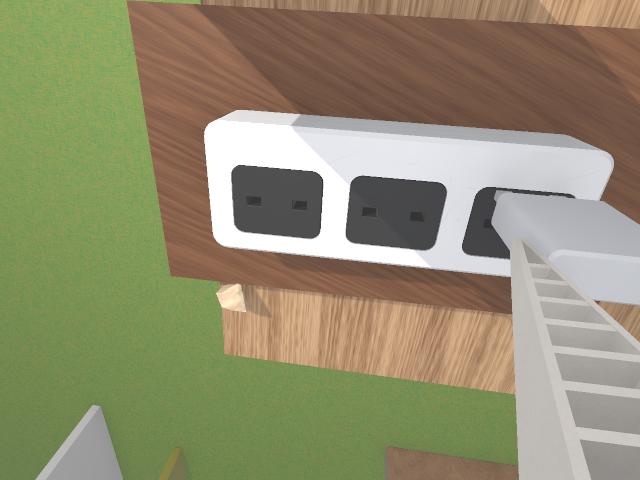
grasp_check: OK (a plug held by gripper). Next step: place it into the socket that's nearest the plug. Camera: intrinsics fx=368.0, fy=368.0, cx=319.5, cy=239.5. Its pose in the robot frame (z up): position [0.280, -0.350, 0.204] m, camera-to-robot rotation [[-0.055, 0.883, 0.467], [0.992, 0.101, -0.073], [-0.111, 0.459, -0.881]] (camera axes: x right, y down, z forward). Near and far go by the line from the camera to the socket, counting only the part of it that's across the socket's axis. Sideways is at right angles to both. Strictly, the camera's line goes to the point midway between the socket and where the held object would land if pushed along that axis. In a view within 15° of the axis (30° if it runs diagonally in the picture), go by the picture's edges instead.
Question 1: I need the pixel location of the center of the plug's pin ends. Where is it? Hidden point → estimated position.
(528, 197)

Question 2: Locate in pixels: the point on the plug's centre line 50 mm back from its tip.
(590, 254)

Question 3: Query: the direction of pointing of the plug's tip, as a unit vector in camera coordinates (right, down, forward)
[0.12, -0.46, 0.88]

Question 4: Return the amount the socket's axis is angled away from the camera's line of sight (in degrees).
32.5 degrees

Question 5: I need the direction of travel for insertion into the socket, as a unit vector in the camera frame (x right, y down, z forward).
[0.11, -0.46, 0.88]

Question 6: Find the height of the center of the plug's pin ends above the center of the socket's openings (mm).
1.2 mm

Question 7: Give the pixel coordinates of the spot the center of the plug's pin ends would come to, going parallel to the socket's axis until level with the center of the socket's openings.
(527, 196)

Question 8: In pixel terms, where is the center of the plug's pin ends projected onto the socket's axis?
(517, 227)

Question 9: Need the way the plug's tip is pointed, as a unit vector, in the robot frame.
[0.00, 0.01, -1.00]

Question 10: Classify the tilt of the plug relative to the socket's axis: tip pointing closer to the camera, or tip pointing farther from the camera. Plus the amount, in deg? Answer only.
Farther, 0.4 degrees

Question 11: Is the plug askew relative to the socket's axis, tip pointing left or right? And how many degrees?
Right, 0.2 degrees

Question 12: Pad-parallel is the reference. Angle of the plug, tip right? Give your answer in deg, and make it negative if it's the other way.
0.9

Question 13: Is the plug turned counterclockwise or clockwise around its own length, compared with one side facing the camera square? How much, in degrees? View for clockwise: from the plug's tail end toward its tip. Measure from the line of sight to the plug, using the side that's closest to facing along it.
Counterclockwise, 35.2 degrees

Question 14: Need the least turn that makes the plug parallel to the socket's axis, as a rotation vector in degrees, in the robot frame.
[0, 0, 0]

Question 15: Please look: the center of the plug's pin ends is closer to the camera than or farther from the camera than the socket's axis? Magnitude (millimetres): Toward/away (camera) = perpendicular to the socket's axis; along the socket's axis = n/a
Closer, 9.0 mm

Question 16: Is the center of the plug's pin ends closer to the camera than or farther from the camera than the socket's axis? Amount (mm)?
Closer, 9.0 mm
